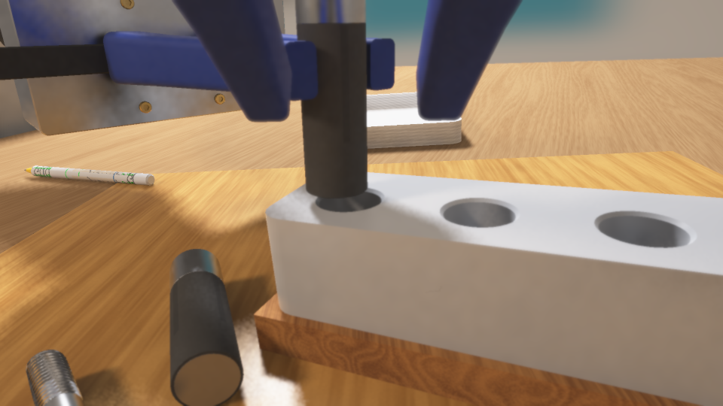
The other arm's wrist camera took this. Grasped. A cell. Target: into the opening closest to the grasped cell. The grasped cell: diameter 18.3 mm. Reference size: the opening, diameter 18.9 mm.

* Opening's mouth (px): [350, 198]
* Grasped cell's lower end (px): [336, 188]
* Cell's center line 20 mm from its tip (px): [334, 121]
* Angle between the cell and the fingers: 90°
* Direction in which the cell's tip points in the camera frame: [0.01, 0.94, 0.35]
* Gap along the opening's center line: 0.0034 m
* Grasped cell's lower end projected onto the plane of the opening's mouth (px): [337, 199]
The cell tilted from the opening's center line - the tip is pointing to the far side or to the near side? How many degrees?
1° to the near side
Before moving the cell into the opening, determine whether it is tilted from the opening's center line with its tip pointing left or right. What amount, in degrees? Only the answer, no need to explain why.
3° left
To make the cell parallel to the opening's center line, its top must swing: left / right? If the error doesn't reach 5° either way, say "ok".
ok
